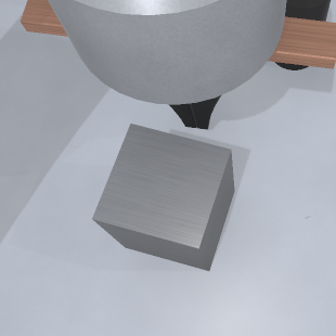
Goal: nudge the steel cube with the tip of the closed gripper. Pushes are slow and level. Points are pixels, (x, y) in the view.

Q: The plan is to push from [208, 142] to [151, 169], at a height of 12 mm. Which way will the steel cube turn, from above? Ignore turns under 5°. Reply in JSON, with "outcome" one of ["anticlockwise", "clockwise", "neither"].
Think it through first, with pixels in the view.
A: In the view, it goes mostly left.
The center of mass is at [173, 203]. Projected to the push's height, it's at [177, 211].
The push's line passes above the center of mass.
Pushing left, above the center of mass, turns it counterclockwise.
Answer: {"outcome": "anticlockwise"}
